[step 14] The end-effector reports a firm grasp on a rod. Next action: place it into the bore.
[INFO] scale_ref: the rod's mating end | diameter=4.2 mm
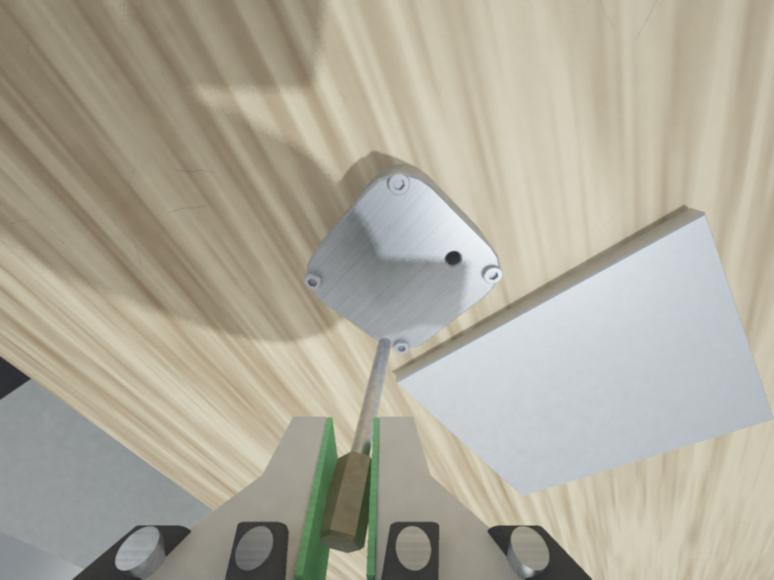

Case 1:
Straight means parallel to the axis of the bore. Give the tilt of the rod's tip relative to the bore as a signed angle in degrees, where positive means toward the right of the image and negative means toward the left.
+5°

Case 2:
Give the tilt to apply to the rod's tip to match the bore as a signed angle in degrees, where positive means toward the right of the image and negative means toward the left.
-5°

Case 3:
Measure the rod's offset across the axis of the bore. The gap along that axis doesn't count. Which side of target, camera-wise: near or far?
Far.

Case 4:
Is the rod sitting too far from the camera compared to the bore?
Yes

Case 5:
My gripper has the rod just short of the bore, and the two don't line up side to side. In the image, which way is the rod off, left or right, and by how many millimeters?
Left, 23 mm
